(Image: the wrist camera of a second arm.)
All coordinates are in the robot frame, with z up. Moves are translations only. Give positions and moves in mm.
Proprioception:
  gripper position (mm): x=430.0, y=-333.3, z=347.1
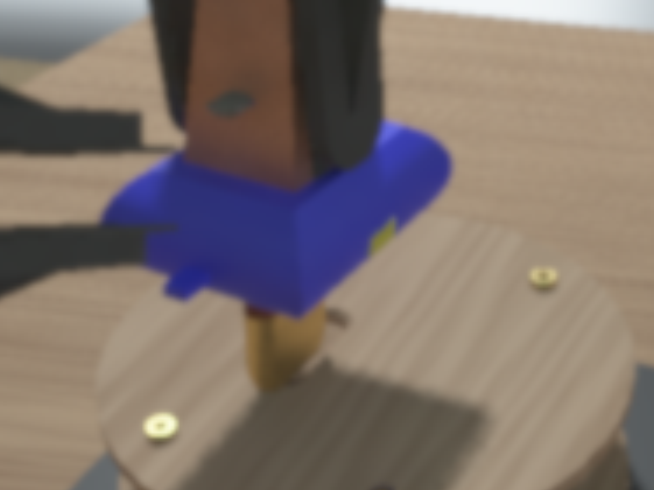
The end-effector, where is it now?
x=430.0, y=-333.3, z=347.1
